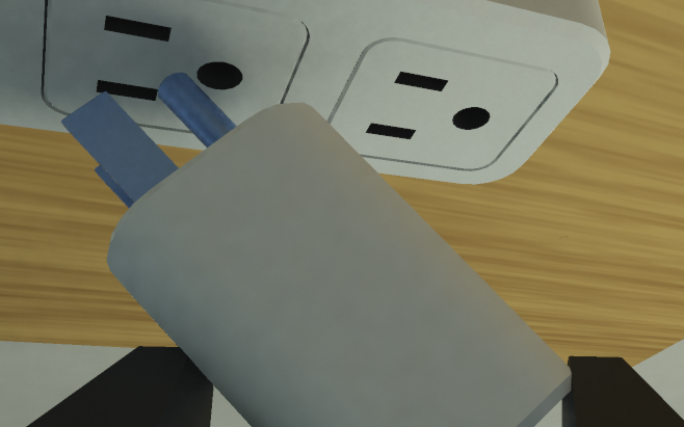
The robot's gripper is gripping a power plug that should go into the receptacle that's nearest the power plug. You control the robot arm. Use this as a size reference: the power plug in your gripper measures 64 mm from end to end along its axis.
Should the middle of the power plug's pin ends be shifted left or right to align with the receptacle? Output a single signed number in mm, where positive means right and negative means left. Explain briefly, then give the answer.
Tip at x=133, y=110, receptacle at x=174, y=68
Gap along the axis ≈ 6.9 mm
Pushed straight in, it lands at x=133, y=66
Its miss has a component of 40.4 px left
Scale that way ≈ 8.2 px/mm
Offset = 40.4 / 8.2 = 4.9 mm
So: 4.9

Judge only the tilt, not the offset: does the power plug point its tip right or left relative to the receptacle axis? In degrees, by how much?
left, 37°

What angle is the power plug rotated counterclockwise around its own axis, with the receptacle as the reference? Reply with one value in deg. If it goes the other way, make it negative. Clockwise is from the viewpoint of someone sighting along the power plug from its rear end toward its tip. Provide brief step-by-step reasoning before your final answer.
Across its tip, its midline runs from x=79, y=147 to x=185, y=74
Matched to the receptacle, that would run from x=75, y=132 to x=186, y=89
So it's rolled about 22° counterclockwise
So: 22

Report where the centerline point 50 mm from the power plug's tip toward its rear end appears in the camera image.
x=399, y=390

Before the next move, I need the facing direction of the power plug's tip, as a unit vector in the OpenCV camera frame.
[-0.70, -0.71, 0.12]

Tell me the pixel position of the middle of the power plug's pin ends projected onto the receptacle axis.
x=174, y=111
